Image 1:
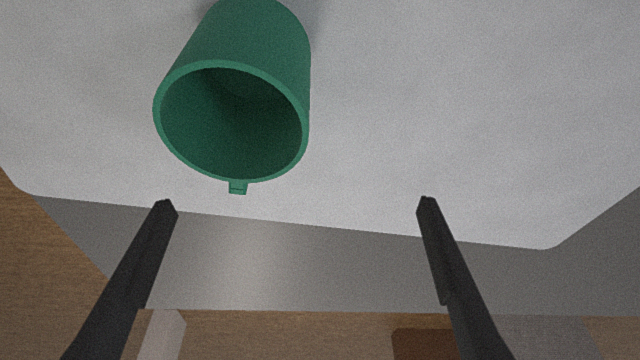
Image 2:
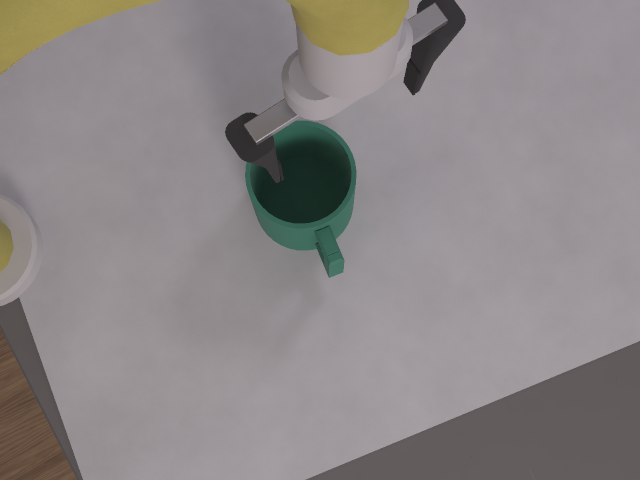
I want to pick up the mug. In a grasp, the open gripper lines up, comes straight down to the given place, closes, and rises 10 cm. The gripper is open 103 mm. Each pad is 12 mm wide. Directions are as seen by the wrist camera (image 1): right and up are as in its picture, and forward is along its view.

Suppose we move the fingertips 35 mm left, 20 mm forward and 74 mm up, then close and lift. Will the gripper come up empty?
Yes.

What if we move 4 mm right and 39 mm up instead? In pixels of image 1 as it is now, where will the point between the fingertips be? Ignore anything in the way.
(305, 112)

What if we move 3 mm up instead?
(296, 198)

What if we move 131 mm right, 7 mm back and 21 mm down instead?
(621, 259)

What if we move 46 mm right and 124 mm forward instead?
(363, 193)
